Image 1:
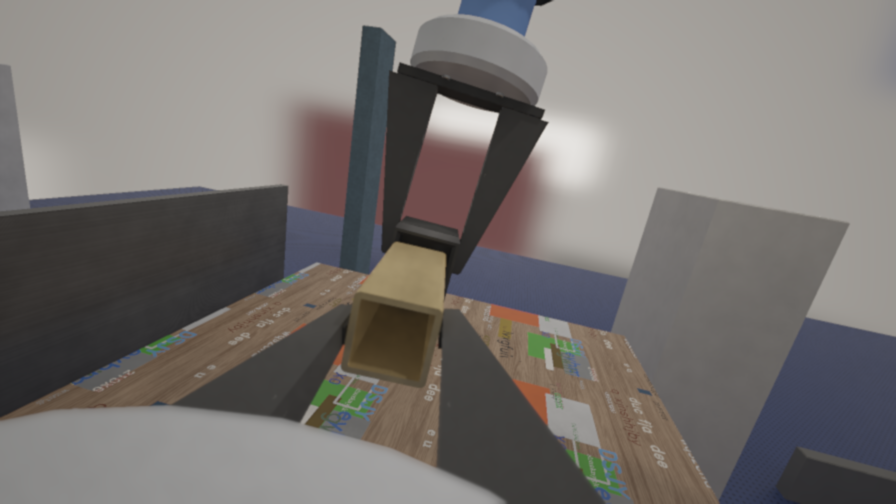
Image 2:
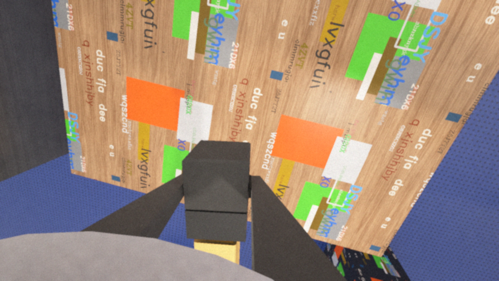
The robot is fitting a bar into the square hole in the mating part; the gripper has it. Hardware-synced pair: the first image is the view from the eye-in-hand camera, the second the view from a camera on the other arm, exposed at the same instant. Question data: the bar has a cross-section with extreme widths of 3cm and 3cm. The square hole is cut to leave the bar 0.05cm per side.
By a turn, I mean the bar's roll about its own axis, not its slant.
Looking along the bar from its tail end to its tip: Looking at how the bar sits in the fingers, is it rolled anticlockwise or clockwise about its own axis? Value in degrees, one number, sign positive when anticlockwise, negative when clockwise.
-11

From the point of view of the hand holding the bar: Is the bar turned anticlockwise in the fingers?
no

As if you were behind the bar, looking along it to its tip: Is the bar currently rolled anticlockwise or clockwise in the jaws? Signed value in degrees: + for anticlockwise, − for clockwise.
-11

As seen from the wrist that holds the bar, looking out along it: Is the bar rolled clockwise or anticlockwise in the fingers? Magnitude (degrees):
clockwise, 11 degrees
